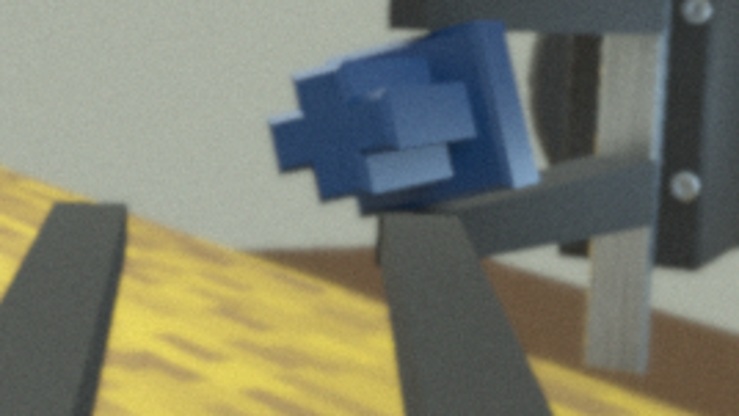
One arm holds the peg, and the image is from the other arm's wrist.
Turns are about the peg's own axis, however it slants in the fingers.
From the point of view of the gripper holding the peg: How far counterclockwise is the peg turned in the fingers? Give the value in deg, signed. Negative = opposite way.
-16.7
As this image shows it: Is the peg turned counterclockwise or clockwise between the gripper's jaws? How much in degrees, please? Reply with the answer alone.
Counterclockwise, 16.7°
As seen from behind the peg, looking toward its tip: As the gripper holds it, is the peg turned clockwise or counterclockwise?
Clockwise
